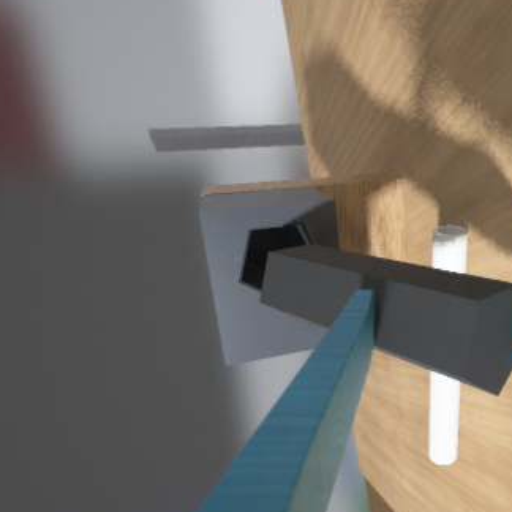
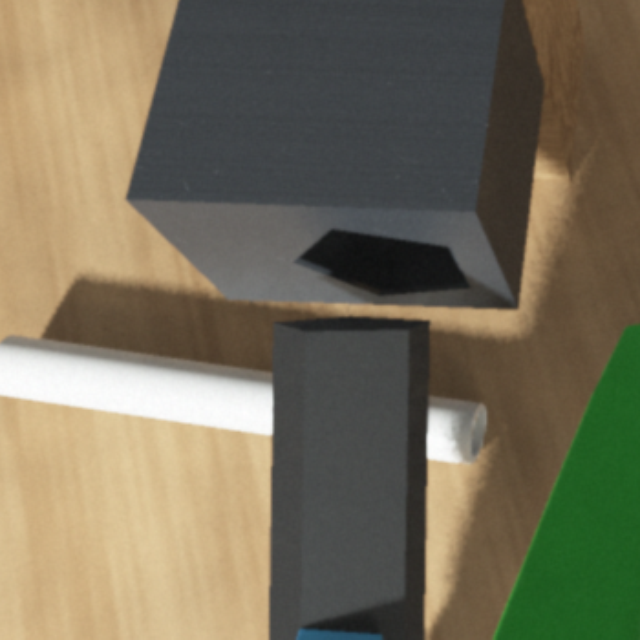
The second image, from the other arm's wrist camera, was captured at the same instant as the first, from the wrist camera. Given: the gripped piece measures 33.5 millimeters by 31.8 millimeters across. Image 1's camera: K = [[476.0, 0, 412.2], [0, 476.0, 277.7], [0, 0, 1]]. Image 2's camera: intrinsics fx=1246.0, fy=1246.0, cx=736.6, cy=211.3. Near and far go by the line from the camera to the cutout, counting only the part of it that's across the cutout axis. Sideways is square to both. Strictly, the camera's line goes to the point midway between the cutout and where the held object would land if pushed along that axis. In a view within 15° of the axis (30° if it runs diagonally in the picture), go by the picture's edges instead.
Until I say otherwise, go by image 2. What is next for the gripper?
Swing the gripped piece's tail end 8° to the left and 24° toward the viewer, pivoting on its leading end. Roll it 2° anticlockwise, as seen from its tail end. Move the gripped piece 0.0045 m to the right and 0.0038 m toward the viewer. Then slide it straight in.
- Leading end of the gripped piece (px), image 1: (293, 280)
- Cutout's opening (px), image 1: (283, 262)
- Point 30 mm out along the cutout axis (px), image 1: (292, 280)
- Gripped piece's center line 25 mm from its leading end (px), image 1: (329, 291)
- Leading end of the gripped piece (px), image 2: (354, 323)
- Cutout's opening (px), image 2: (385, 265)
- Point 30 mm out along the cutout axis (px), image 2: (363, 396)
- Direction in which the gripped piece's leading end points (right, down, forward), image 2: [0.02, -1.00, -0.01]
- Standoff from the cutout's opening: 0.0130 m
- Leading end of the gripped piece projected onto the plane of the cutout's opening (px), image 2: (364, 268)
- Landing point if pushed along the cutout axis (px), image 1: (289, 273)
